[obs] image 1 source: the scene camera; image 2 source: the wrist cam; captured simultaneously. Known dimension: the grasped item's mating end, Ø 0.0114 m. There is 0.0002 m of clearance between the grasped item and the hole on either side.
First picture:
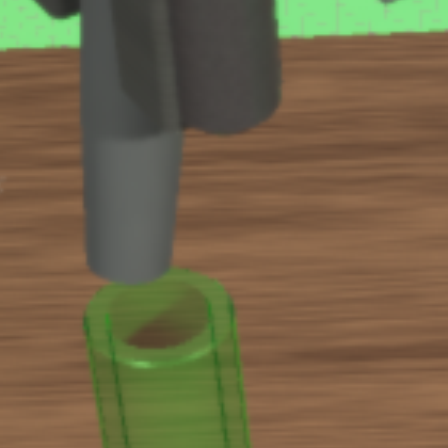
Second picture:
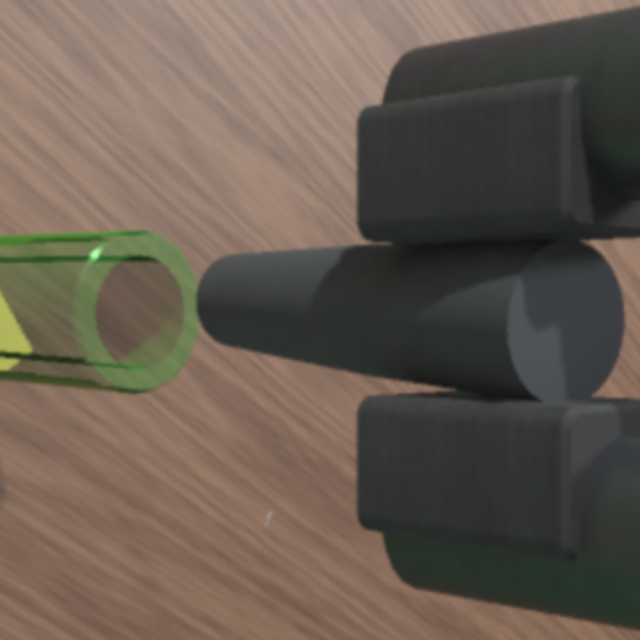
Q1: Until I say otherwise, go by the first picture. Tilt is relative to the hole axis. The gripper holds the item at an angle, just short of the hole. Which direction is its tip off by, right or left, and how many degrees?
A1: Left, 8.3 degrees
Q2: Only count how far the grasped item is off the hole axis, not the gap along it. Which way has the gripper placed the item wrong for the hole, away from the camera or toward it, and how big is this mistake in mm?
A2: Toward the camera, 2.7 mm.
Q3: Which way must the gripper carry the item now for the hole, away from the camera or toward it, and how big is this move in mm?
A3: Away from the camera, 2.7 mm.
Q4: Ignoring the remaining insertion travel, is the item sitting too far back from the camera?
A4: No.
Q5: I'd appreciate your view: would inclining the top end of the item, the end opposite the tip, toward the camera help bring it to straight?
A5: Yes
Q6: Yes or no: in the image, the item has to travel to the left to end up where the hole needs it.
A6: No
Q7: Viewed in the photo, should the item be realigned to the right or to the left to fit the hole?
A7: Right
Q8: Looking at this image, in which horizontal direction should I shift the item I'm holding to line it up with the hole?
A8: To the right.
